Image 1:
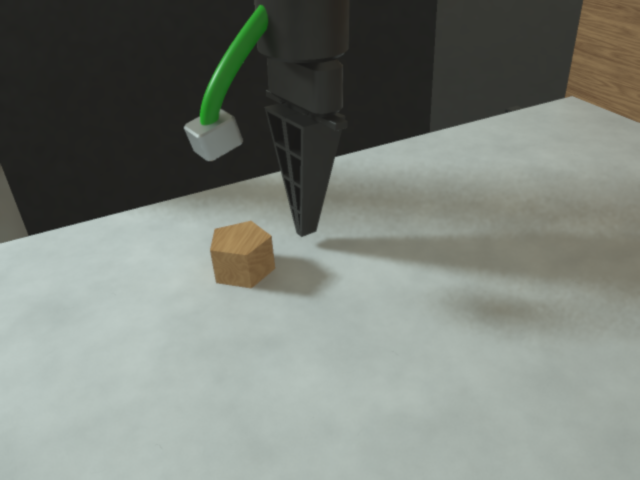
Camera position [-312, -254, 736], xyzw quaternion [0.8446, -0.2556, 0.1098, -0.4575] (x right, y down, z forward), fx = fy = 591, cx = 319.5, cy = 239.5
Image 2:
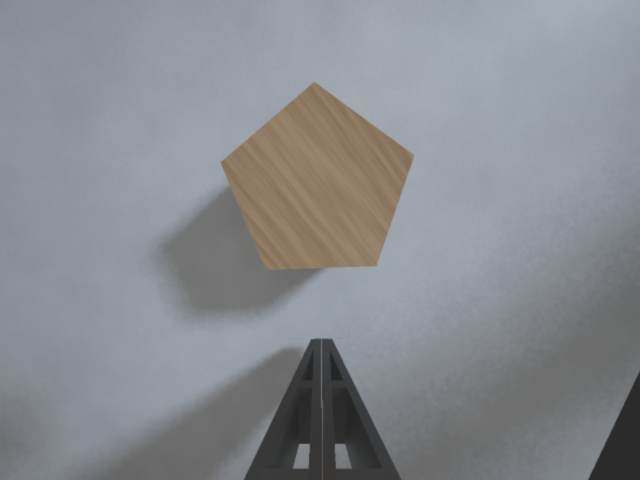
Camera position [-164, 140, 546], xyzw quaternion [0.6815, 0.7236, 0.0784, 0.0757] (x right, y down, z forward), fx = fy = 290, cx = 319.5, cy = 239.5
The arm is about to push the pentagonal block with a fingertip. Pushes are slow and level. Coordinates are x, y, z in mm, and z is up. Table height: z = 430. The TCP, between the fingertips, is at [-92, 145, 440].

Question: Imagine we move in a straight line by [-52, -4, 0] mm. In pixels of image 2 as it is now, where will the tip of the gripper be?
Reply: [318, 230]

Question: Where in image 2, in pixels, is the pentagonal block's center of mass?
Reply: [318, 188]

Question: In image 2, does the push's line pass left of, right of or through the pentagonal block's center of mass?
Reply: Through it

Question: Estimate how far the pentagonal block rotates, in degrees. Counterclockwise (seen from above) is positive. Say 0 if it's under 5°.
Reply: 0

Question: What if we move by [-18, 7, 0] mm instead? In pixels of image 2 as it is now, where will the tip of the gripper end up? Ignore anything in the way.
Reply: [342, 316]

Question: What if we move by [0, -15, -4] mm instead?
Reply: [285, 347]
